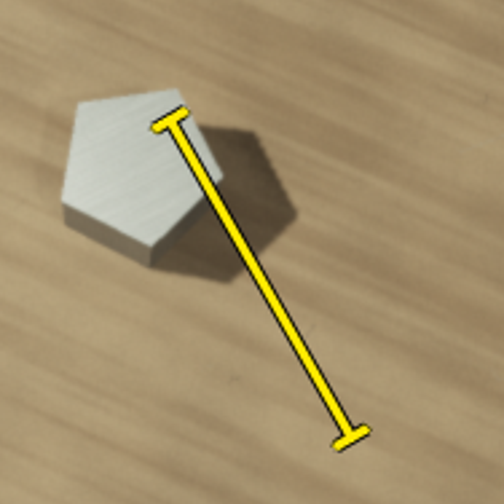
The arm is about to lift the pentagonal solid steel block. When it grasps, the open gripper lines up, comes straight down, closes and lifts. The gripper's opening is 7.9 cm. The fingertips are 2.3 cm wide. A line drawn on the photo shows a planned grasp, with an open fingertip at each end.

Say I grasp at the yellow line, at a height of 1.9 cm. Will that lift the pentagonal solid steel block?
No.
